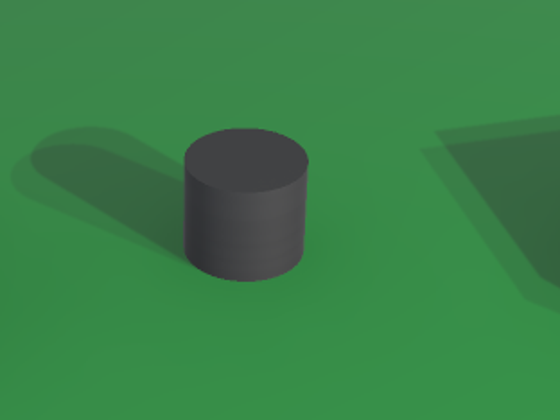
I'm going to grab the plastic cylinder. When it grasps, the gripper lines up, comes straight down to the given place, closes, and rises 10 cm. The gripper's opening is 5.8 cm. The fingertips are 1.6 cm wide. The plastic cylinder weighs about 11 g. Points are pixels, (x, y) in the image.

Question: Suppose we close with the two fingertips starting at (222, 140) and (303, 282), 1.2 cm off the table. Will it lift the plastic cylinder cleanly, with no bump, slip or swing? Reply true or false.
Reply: true
